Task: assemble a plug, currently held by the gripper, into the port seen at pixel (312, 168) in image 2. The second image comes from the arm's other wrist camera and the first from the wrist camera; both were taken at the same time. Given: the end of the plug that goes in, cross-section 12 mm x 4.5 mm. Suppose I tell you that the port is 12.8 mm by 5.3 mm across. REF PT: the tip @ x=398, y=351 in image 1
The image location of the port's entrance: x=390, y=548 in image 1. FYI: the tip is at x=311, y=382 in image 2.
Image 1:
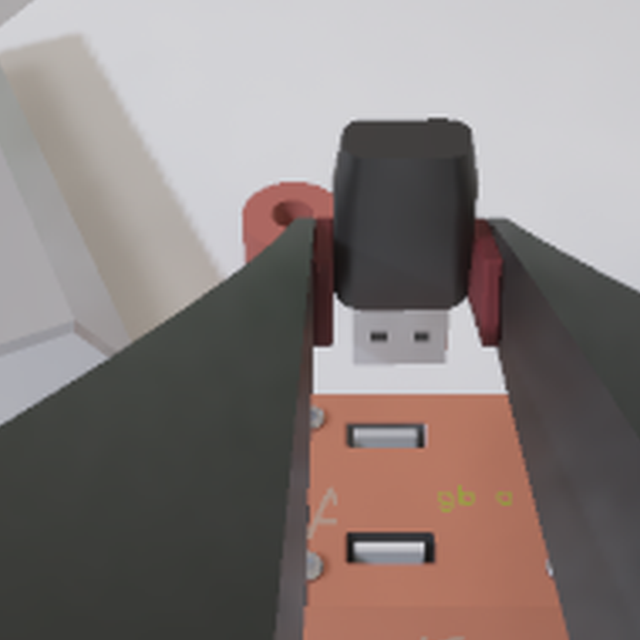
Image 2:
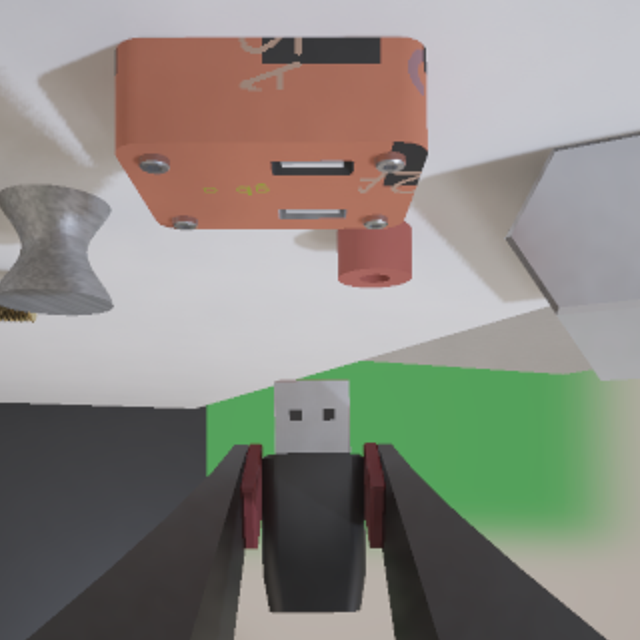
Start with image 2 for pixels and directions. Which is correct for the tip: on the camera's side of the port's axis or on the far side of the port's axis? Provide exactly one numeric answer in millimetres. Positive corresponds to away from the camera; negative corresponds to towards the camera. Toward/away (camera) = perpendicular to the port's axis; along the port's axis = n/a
+7.5

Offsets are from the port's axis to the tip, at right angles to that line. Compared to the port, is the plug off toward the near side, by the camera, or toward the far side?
Toward the far side, 7.5 mm.

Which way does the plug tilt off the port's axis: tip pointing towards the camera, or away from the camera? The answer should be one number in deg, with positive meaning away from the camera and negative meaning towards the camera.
+3

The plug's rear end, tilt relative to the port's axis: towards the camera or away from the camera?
towards
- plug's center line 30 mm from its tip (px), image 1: x=405, y=181
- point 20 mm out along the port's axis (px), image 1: x=394, y=459
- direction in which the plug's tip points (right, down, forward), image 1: [0.01, 0.74, 0.68]
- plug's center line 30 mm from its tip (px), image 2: x=314, y=568
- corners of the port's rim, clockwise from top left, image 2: x=270, y=161, x=354, y=160, x=352, y=175, x=272, y=175
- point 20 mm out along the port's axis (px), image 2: x=313, y=296
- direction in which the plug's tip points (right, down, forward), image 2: [-0.02, -0.99, 0.10]
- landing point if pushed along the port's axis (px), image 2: x=310, y=187
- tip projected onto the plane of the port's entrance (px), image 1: x=391, y=503
